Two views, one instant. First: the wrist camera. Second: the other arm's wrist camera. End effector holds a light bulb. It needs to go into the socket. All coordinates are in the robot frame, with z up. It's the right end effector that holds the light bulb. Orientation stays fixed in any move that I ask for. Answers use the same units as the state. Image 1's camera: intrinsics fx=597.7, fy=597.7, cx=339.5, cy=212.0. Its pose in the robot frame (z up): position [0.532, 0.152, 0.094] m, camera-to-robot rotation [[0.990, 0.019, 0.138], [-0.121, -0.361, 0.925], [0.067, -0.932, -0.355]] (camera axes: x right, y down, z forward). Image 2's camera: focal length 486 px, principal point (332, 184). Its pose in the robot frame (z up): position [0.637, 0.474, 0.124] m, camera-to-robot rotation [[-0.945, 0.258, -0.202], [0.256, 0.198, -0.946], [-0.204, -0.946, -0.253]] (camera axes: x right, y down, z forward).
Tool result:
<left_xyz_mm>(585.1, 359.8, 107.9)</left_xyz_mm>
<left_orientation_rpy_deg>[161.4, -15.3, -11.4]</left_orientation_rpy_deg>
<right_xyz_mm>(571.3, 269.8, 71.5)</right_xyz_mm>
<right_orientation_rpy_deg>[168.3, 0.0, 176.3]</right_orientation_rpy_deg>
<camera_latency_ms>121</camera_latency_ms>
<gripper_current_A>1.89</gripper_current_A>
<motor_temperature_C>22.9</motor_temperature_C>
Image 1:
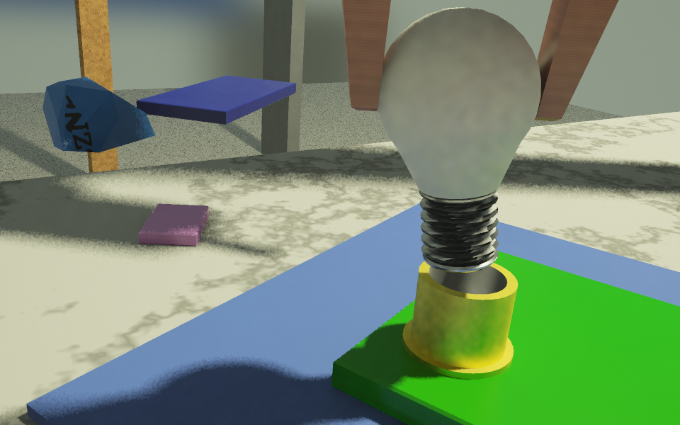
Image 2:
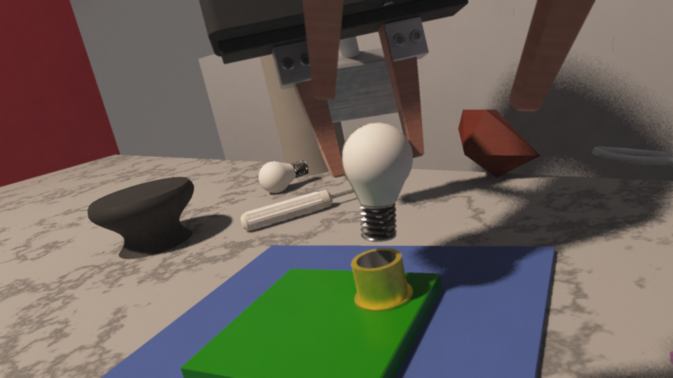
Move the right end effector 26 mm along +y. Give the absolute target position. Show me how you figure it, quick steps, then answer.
Now at (571.3, 269.8, 71.5)
Move by (0.0, 26.0, 0.0)
x: 571.3 + 0.0 = 571.3
y: 269.8 + 26.0 = 295.8
z: 71.5 + 0.0 = 71.5
=> (571.3, 295.8, 71.5)
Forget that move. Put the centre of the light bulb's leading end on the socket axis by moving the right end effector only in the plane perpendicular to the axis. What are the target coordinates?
(576.5, 276.0, 71.5)
